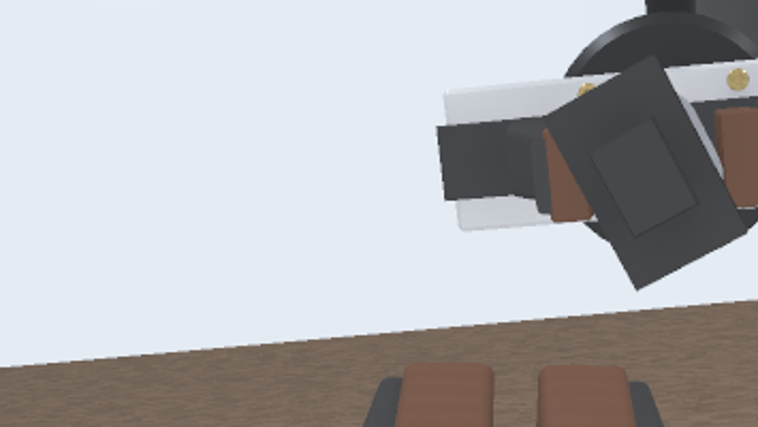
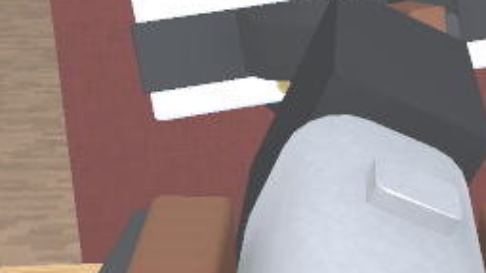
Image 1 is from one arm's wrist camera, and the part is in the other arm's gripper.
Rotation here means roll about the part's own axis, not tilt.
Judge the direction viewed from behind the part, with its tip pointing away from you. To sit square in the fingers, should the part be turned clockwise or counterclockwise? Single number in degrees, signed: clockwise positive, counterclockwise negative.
-23.6

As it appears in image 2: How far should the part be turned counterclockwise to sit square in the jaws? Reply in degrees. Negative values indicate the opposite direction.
23.6
